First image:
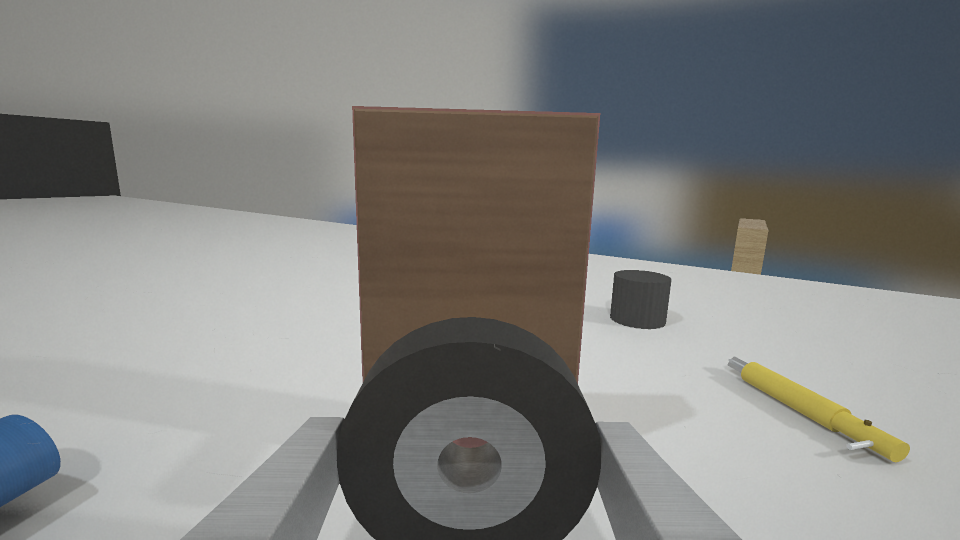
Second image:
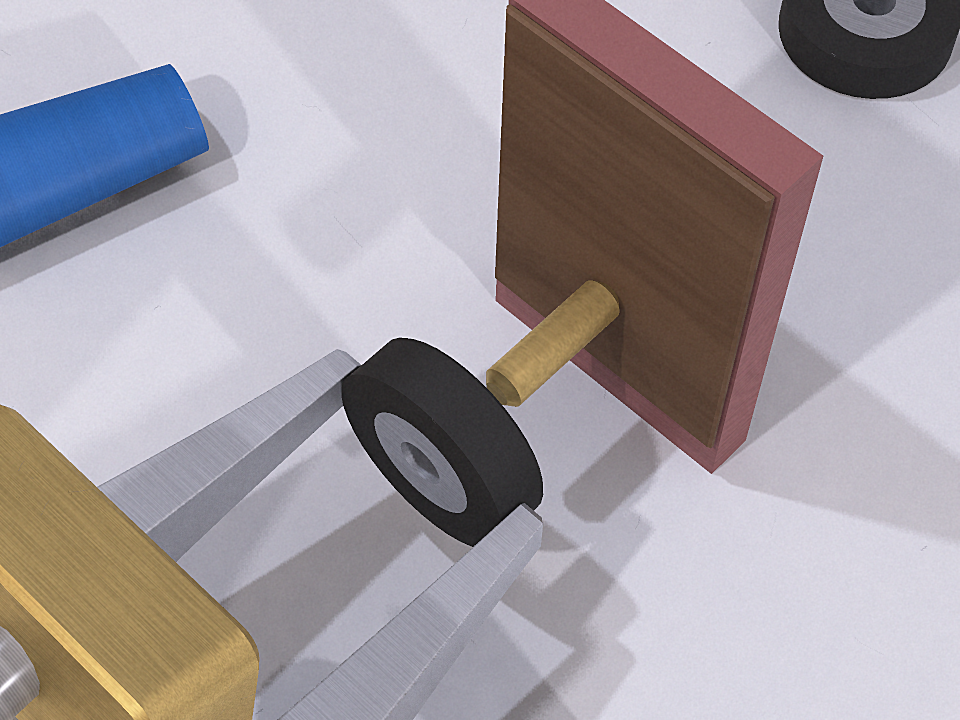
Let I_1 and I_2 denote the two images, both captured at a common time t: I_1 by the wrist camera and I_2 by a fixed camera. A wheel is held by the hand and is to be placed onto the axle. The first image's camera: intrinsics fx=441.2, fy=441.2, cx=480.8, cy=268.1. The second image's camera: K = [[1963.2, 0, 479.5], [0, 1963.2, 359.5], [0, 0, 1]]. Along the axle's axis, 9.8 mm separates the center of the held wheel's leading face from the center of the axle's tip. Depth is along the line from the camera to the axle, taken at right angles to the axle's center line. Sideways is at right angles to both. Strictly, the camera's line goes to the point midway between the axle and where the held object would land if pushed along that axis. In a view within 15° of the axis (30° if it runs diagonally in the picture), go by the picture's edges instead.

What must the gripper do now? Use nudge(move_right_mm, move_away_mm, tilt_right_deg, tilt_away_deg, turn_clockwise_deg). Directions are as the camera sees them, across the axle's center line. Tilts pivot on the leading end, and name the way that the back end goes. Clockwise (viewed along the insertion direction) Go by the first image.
nudge(0.0, 0.0, 0, 0, 0)
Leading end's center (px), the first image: (470, 423)
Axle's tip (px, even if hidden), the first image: (471, 398)
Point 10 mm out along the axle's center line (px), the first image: (470, 424)
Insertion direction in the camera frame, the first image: [-0.01, -0.23, 0.97]
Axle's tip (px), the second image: (496, 393)
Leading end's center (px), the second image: (464, 423)
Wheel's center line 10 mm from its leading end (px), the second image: (429, 454)
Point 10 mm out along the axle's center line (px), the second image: (463, 424)
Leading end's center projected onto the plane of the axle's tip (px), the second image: (496, 393)
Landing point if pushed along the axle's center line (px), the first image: (471, 398)
